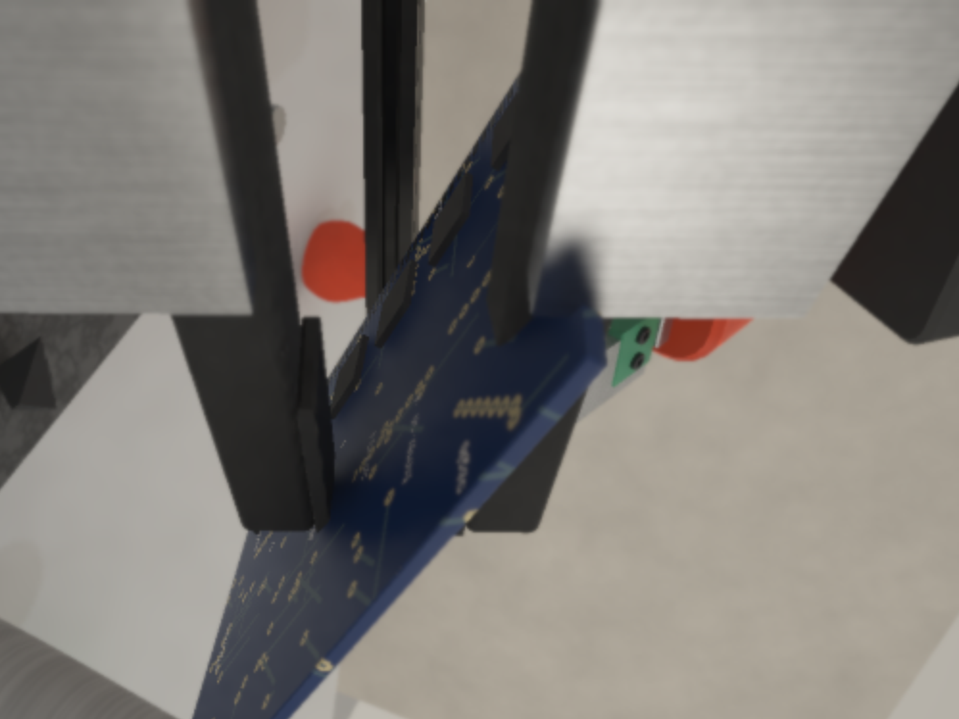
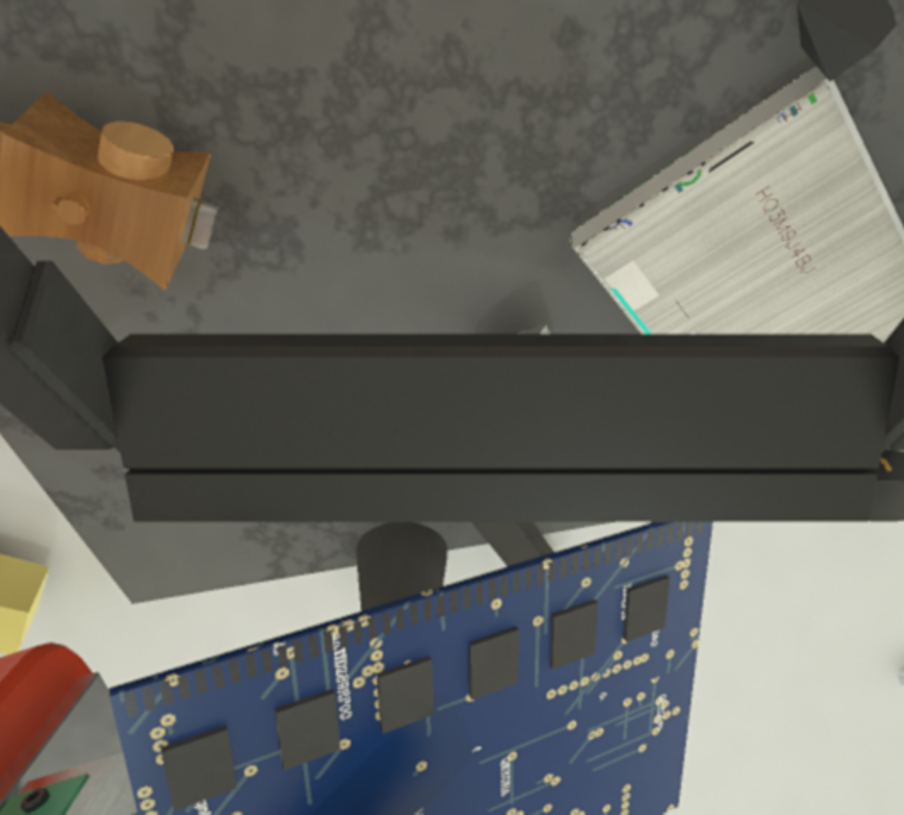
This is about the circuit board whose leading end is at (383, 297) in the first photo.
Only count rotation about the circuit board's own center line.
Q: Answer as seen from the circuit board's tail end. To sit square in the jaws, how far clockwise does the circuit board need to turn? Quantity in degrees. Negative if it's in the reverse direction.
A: -28
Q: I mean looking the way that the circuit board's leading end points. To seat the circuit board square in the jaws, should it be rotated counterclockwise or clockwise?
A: Counterclockwise
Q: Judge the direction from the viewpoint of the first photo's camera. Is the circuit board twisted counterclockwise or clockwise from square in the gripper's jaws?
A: Clockwise
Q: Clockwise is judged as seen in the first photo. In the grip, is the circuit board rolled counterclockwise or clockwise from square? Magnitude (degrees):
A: Clockwise, 28 degrees
